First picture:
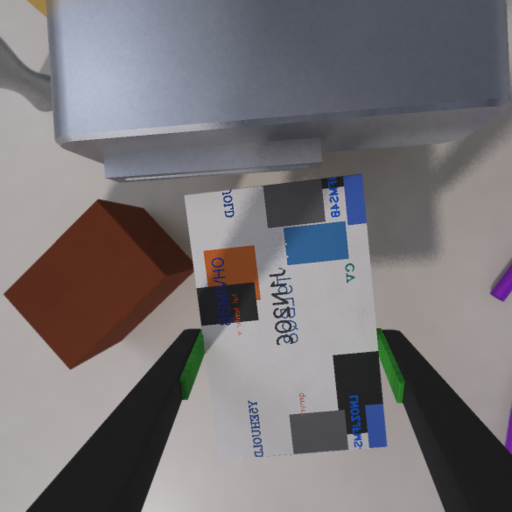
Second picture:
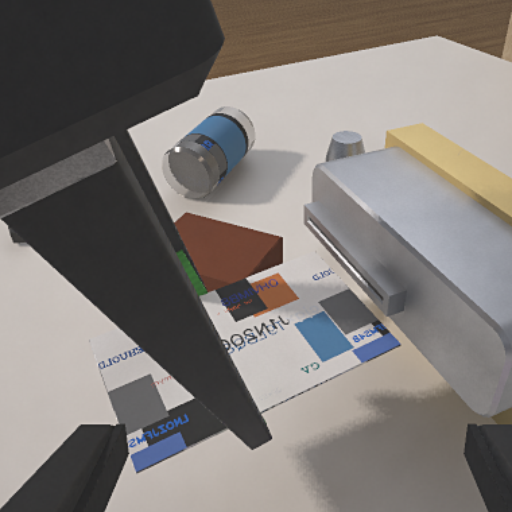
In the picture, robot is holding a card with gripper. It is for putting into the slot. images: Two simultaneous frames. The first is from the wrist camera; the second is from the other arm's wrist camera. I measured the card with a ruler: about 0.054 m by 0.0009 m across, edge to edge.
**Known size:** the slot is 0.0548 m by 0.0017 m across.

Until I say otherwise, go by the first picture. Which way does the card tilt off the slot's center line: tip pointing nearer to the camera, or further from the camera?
Nearer
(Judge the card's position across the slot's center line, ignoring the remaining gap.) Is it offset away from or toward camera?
Away
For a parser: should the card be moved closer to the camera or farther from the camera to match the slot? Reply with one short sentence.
It should be moved closer to the camera.
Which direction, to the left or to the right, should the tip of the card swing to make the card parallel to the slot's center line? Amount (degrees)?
Right, 4°
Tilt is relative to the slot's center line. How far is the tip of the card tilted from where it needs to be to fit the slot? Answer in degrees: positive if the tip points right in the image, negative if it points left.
-4°
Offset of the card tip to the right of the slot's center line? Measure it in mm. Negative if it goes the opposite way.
17
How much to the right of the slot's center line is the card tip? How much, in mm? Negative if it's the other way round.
17
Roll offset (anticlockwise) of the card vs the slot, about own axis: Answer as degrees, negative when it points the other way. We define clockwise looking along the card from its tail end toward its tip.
-2
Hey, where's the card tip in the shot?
[271, 184]
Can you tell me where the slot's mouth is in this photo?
[214, 173]
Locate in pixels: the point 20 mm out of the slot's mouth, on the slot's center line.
[218, 240]
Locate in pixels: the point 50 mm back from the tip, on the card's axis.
[289, 344]
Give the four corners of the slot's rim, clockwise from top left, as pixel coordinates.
[125, 178], [306, 165], [305, 167], [128, 179]
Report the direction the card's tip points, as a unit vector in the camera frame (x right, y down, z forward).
[-0.11, -0.99, -0.08]
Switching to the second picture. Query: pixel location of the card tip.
[354, 293]
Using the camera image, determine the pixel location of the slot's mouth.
[341, 255]
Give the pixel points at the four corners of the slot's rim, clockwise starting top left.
[308, 217], [381, 296], [380, 300], [308, 221]
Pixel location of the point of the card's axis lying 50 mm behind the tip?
[221, 351]
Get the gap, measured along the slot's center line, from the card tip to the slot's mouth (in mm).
4 mm
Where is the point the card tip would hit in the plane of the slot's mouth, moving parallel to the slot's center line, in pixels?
[363, 290]
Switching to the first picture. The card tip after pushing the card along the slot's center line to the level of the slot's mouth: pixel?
[271, 171]
